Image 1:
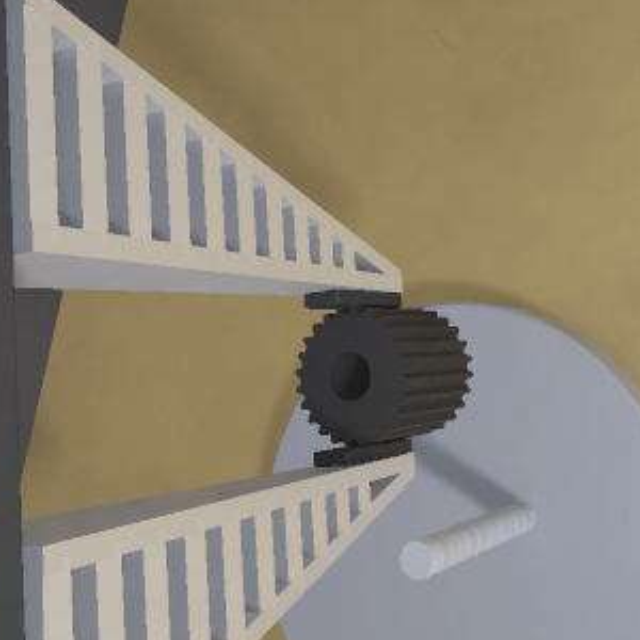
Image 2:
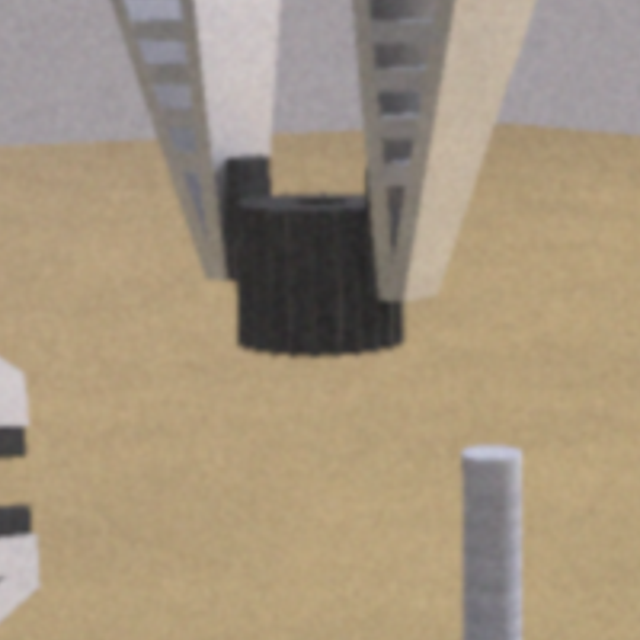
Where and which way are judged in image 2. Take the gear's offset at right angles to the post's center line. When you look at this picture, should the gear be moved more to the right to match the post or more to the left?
right

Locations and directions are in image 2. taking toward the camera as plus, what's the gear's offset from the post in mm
-30.1 mm

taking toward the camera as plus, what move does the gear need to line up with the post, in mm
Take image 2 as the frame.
+30.1 mm
